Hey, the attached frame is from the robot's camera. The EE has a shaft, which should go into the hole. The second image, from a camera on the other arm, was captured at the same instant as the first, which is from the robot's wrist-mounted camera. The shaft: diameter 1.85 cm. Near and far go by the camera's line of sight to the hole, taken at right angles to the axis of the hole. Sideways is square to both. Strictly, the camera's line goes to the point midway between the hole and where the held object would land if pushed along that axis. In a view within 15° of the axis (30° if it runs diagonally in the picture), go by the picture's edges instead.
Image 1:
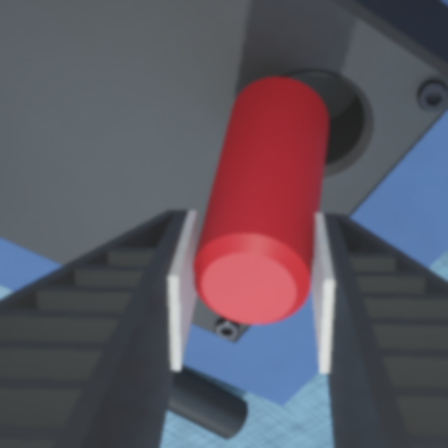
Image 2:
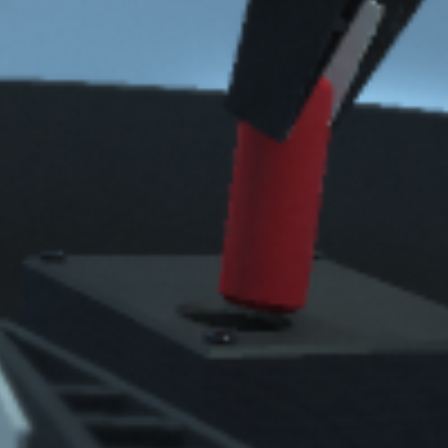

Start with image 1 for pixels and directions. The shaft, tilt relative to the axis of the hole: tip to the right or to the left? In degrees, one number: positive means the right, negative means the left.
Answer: +5.4
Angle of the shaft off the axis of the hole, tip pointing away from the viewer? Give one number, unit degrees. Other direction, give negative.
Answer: +0.8
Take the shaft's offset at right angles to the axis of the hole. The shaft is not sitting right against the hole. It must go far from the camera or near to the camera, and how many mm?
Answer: Far from the camera, by 3.5 mm.
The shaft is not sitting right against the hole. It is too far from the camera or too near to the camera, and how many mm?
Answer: Too near to the camera, by 3.5 mm.
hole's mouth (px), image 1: (310, 127)
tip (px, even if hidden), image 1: (280, 116)
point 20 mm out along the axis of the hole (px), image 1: (312, 190)
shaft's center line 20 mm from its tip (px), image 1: (269, 179)
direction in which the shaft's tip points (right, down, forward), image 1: [0.10, -0.74, 0.67]
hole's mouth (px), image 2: (233, 316)
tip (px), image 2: (260, 306)
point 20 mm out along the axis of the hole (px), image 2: (242, 219)
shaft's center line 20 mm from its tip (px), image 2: (273, 210)
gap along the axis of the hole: 1.8 mm
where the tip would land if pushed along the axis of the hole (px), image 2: (259, 315)
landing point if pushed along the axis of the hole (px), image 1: (280, 111)
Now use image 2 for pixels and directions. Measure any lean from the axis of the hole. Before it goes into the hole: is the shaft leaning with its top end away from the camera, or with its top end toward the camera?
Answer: away
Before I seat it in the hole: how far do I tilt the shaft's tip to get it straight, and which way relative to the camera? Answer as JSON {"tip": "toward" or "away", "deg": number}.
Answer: {"tip": "away", "deg": 4.7}
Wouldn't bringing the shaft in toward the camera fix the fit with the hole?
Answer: Yes
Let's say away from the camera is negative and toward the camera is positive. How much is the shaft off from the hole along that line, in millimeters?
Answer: -4.0 mm
